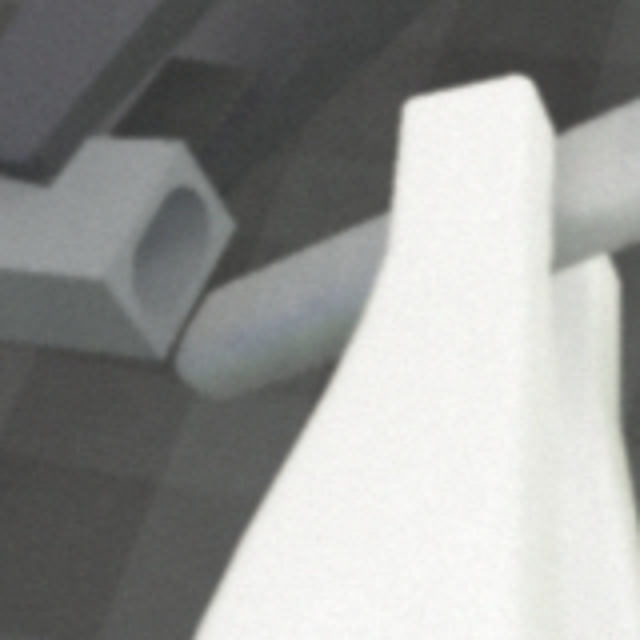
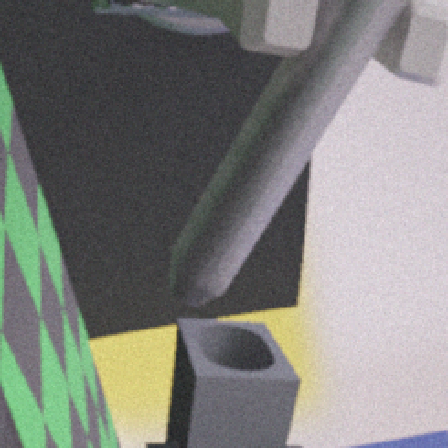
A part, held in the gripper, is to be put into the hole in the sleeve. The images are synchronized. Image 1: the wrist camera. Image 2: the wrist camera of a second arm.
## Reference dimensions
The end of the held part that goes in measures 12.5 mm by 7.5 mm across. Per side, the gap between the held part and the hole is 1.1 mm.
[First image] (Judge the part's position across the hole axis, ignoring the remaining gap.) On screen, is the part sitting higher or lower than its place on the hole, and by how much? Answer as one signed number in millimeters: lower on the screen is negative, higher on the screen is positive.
-10.2 mm

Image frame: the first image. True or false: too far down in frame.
True

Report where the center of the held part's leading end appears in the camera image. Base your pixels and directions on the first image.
(198, 354)

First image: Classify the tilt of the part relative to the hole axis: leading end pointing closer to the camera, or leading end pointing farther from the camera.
Farther

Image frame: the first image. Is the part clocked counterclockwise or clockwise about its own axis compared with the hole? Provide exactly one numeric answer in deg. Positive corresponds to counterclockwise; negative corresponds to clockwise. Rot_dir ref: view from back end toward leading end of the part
0

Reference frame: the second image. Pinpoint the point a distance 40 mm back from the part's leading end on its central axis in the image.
(334, 43)

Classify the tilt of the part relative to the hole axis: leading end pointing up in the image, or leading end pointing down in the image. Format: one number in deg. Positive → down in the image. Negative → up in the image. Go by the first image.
20

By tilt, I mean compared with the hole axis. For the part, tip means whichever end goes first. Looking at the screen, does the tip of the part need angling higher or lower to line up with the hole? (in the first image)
Higher

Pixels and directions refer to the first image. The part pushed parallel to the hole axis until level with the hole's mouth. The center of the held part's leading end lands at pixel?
(164, 350)

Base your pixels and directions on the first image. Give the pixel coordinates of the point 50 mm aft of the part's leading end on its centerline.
(572, 198)

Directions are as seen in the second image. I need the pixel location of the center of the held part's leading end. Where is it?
(183, 291)

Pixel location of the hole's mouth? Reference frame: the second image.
(234, 346)

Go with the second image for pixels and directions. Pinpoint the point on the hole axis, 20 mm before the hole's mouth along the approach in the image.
(253, 198)

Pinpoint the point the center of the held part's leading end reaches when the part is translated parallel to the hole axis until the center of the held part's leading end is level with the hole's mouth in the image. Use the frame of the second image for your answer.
(181, 320)

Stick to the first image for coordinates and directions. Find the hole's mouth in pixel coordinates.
(171, 250)

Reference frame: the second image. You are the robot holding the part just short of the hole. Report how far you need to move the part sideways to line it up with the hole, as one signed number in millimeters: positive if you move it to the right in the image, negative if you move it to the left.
+7.8 mm

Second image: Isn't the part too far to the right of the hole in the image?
No
